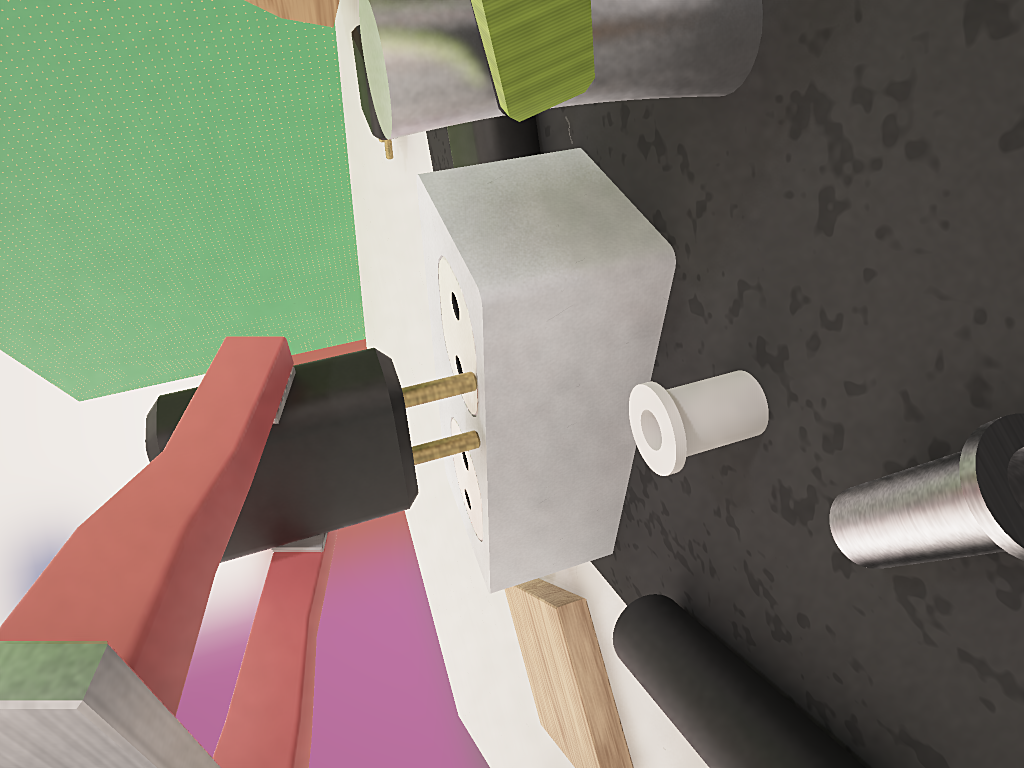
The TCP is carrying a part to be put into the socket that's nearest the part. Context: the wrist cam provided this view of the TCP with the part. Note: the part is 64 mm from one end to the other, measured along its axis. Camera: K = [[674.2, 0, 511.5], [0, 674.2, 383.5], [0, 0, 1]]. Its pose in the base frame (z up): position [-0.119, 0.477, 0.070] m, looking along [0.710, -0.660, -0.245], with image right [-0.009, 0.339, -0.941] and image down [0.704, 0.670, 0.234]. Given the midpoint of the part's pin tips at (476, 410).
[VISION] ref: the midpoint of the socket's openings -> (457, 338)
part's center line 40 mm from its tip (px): (298, 456)
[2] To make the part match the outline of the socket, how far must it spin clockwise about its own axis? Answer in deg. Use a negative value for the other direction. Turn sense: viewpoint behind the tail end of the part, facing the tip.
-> 1.6
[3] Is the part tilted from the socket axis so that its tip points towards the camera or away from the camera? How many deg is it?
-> 0.0 degrees
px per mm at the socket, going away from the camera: 0.8
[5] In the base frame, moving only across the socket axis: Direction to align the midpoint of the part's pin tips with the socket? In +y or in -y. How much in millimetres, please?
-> -y, 14.4 mm
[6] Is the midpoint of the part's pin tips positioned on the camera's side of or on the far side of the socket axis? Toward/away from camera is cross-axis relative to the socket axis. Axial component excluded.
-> camera's side
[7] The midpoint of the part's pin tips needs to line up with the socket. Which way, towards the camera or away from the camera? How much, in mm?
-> away, 3.1 mm
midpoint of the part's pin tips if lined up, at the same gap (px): (456, 338)
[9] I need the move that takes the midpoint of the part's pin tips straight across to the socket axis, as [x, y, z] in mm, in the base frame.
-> [-9.9, -14.4, 0.0]
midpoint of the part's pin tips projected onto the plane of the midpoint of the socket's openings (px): (477, 410)
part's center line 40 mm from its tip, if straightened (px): (298, 456)
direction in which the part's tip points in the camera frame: [0.94, -0.23, 0.24]
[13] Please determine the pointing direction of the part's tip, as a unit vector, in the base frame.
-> [0.00, 0.00, -1.00]
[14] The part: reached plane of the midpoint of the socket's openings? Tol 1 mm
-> yes
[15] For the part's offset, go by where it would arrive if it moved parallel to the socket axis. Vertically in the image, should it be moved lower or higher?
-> Higher
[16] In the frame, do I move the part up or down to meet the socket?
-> up
